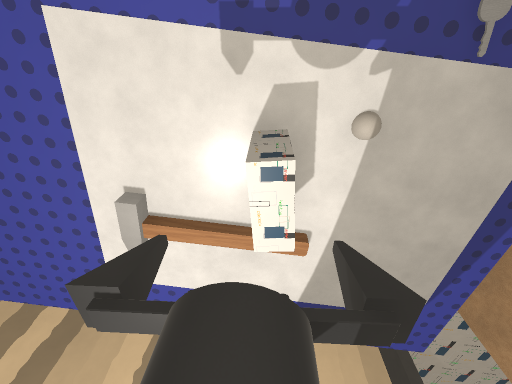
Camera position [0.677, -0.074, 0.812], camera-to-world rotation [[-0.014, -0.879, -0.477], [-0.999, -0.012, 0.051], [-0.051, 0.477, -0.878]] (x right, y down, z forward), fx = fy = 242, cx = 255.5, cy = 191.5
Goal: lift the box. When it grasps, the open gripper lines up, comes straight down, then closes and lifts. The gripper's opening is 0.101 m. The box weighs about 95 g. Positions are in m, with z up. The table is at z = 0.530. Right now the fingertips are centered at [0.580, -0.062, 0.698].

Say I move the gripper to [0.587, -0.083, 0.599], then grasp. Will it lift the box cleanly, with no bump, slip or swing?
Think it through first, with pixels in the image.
Open fingertips: [225, 166] and [332, 169]
Their height above the table: 0.069 m
Way in: clear.
The fingers overlap it by 0.030 m from their tips.
Width at the pads: 0.041 m
Once gripped, the pads press on it head-on.
Weight: about 95 g
Center of mass: [272, 186], 0.029 m horizontally from the middle of where it's gripped
The pads can hold that.
Answer: Yes
